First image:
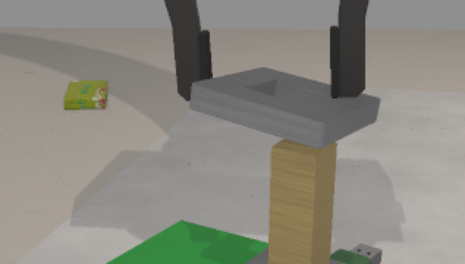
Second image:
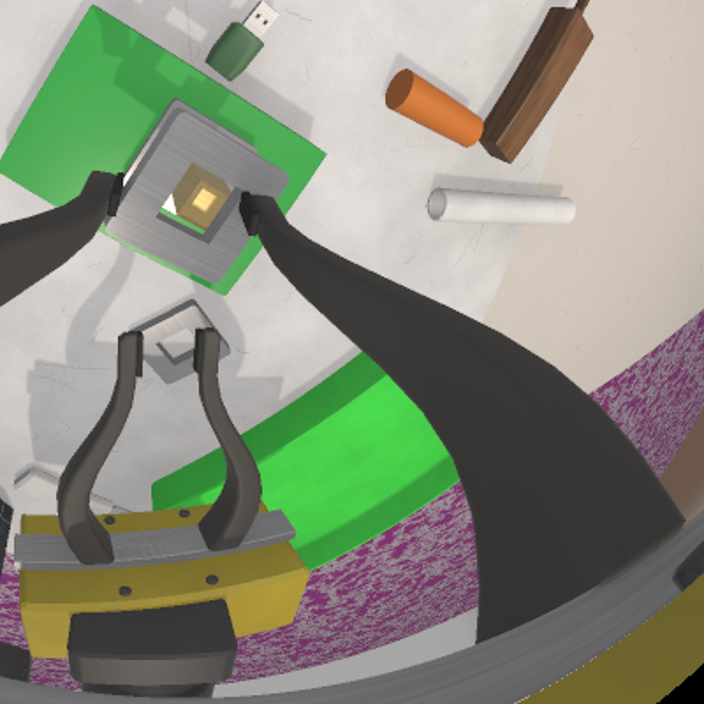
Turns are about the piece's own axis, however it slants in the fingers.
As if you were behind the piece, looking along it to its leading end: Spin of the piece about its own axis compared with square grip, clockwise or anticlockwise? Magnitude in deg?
clockwise, 24°

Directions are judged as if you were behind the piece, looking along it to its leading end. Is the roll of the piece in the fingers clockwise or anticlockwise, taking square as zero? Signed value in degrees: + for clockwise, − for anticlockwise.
24
